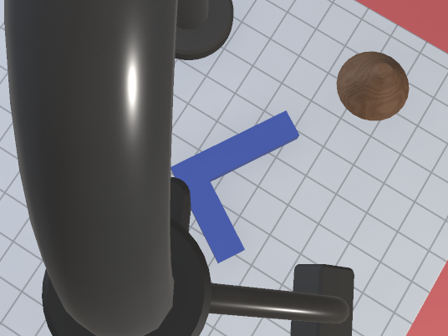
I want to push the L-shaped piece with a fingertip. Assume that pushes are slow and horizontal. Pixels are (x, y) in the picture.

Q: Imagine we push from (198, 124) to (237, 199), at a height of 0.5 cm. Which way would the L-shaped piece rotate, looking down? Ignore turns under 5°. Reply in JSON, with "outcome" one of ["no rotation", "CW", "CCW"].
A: {"outcome": "no rotation"}
